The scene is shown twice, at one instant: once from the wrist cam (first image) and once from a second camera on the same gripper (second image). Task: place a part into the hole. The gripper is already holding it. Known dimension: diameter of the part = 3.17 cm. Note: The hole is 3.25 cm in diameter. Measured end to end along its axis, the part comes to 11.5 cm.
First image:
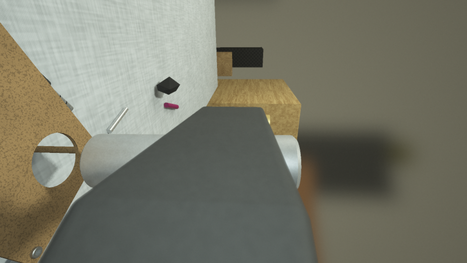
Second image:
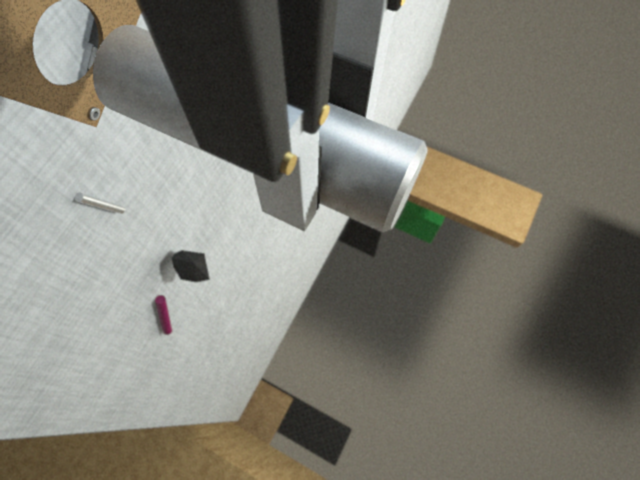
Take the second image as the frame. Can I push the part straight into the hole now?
Yes. It's lined up and straight, so slide it straight in.
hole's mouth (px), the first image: (58, 159)
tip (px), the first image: (97, 160)
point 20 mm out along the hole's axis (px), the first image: (90, 160)
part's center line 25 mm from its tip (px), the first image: (138, 161)
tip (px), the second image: (121, 67)
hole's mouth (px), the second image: (71, 45)
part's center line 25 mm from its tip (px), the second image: (177, 91)
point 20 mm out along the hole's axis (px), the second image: (112, 63)
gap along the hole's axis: 24.2 mm
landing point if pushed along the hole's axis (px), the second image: (71, 45)
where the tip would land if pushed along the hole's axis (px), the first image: (58, 159)
